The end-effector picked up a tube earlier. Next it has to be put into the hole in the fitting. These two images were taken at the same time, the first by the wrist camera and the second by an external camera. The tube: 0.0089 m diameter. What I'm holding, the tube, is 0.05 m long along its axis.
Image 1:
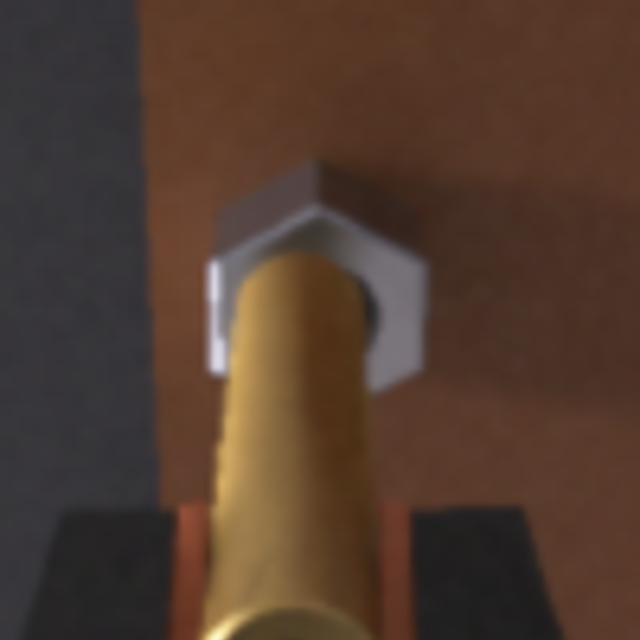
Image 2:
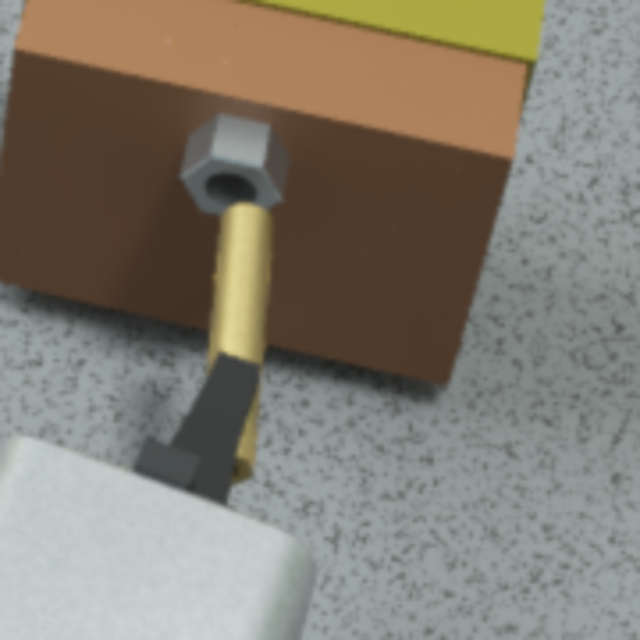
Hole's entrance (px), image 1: (318, 319)
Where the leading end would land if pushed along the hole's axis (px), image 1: (301, 272)
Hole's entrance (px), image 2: (230, 190)
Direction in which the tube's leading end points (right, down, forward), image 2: [0.15, -0.66, 0.73]
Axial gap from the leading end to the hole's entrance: 7 mm
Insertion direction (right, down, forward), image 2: [0.24, -0.65, 0.72]
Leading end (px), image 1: (301, 313)
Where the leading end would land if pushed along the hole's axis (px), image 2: (253, 190)
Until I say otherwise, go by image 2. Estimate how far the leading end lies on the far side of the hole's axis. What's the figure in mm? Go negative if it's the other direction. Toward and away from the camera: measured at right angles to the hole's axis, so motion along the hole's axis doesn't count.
-1
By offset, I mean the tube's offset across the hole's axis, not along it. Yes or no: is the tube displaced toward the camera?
Yes
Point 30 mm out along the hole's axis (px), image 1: (320, 538)
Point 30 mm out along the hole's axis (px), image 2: (202, 331)
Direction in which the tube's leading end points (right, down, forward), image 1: [-0.03, -0.39, 0.92]
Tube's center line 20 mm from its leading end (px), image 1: (298, 431)
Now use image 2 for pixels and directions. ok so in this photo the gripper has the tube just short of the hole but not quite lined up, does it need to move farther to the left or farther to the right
farther to the left
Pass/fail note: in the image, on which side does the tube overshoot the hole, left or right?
Right
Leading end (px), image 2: (247, 221)
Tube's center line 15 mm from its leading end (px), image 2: (241, 293)
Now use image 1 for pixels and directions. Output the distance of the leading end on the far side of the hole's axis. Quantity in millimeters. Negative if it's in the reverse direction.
-4
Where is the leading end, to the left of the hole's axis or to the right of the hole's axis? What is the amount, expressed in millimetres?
1 mm left
